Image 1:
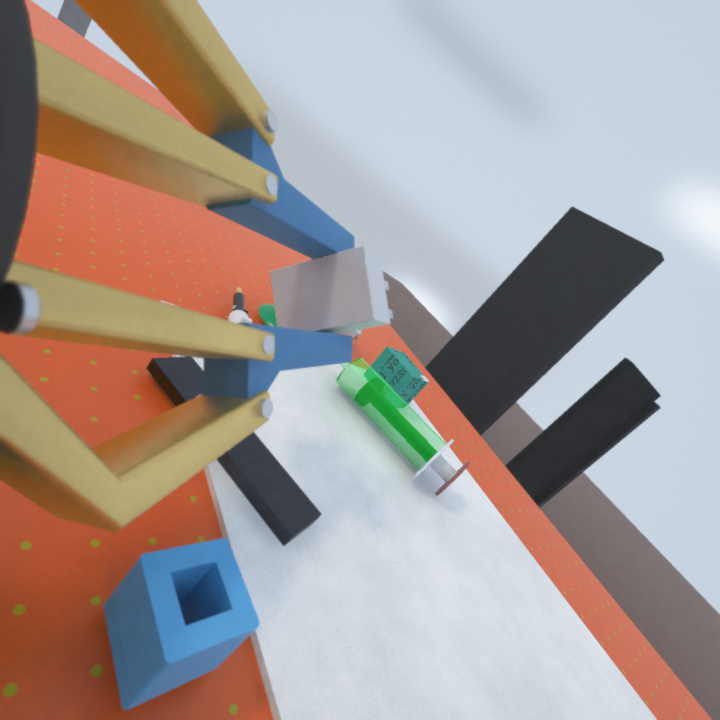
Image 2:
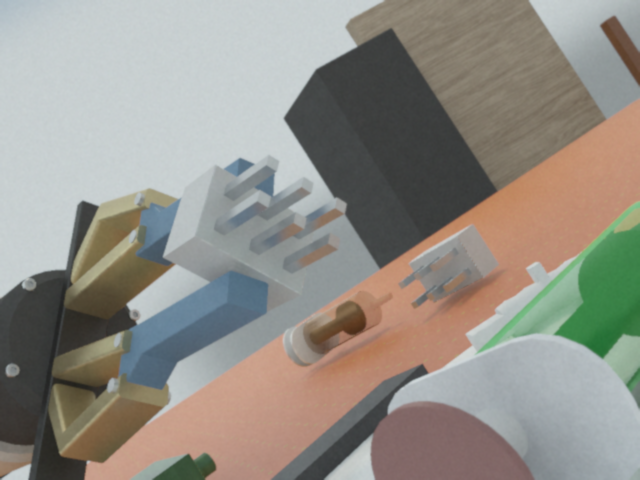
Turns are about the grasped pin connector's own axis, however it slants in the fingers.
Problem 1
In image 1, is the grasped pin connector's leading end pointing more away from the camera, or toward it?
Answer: Away
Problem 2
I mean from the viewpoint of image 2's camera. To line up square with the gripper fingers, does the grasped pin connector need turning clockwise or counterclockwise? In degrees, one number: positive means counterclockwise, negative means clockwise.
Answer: 10
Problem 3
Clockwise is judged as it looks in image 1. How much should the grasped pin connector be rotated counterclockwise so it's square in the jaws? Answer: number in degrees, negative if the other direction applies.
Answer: -10
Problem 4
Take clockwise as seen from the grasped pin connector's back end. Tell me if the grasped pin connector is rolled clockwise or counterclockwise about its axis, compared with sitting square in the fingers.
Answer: Counterclockwise
